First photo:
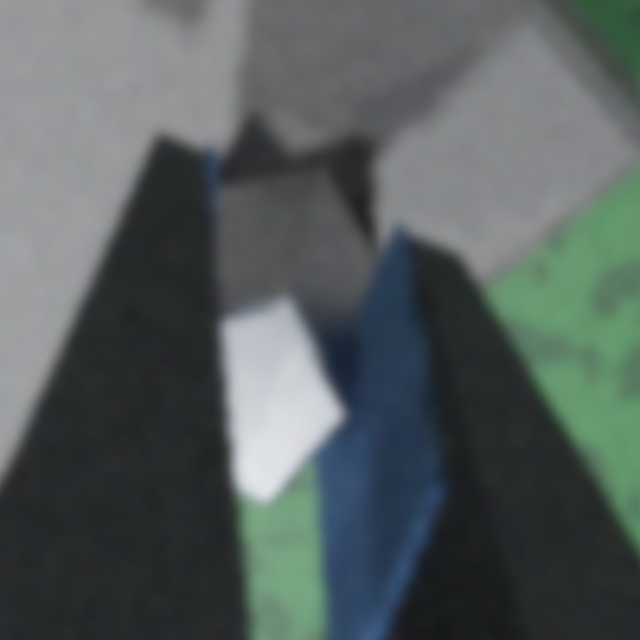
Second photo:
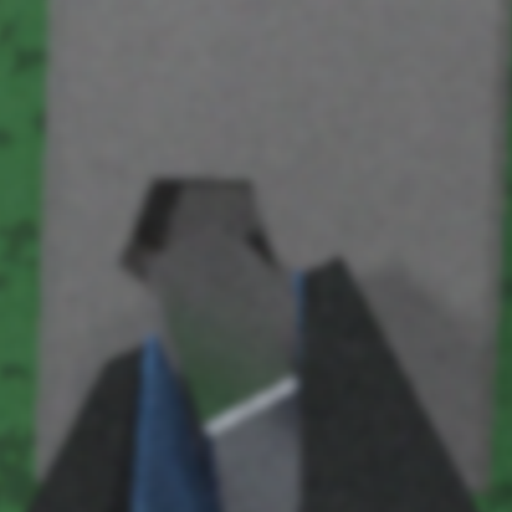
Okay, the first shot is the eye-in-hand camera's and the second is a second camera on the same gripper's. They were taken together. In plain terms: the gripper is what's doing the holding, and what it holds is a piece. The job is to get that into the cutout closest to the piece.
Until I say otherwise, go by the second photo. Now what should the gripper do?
Swing the piece's tail end 9° left, pivoting on its leading end. Twist it 27° clockwise, as seen from its tail end. Then guide it straight in.
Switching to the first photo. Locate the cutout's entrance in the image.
x=292, y=205
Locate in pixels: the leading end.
x=288, y=249
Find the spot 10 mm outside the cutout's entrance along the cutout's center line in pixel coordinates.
x=292, y=259
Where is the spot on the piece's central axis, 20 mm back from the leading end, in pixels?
x=262, y=336
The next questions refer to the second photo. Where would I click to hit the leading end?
x=207, y=287
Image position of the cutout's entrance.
x=199, y=246
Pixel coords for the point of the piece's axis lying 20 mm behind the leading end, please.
x=249, y=388
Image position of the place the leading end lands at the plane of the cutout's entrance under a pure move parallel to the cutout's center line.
x=204, y=247
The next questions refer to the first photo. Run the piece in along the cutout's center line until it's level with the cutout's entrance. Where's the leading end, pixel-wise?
x=287, y=200
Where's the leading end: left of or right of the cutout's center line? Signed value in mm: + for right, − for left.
0
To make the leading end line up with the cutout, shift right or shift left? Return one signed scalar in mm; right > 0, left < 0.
0
